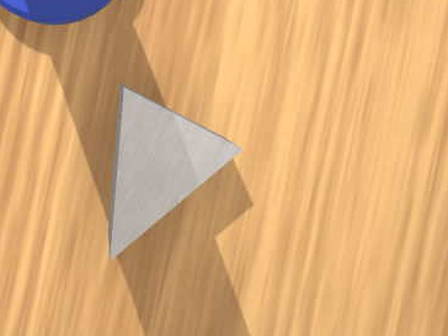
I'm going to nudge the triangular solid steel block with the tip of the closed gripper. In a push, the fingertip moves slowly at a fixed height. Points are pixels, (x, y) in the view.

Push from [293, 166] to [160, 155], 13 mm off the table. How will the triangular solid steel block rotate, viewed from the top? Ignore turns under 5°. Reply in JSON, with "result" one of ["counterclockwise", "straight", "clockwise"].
{"result": "counterclockwise"}
